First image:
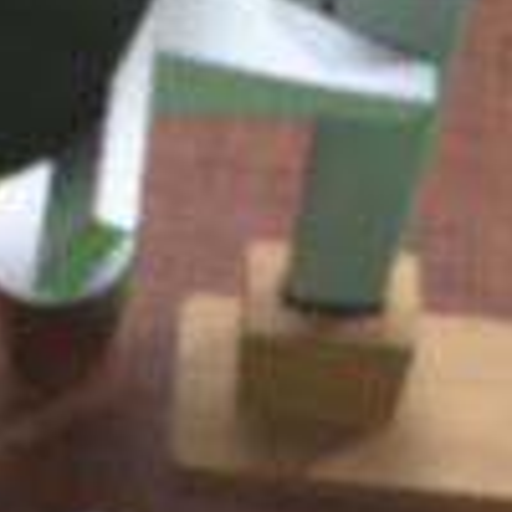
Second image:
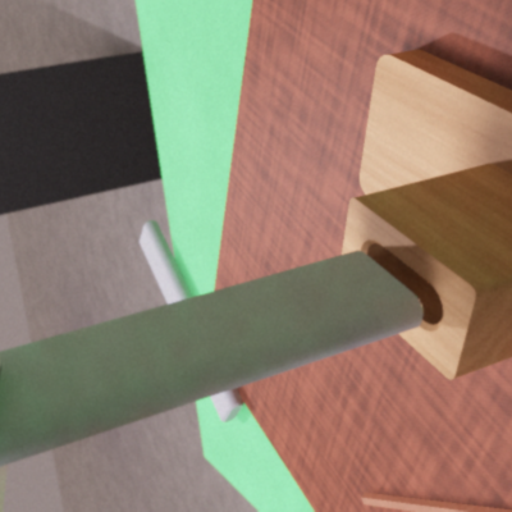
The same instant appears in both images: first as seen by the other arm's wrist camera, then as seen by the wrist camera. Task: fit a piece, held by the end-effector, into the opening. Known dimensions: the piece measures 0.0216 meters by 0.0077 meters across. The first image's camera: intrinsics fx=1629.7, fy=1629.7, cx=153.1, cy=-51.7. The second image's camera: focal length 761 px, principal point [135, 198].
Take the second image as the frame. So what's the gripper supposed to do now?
It's lined up and straight, so push it straight in.
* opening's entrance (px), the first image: [332, 293]
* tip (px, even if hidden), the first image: [335, 287]
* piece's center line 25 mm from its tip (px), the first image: [350, 223]
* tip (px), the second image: [388, 286]
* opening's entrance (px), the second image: [398, 283]
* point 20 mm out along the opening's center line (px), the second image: [313, 310]
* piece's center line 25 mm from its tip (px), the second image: [279, 319]
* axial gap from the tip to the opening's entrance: 2.2 mm
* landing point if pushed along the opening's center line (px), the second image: [397, 283]
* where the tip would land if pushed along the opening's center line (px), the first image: [334, 293]
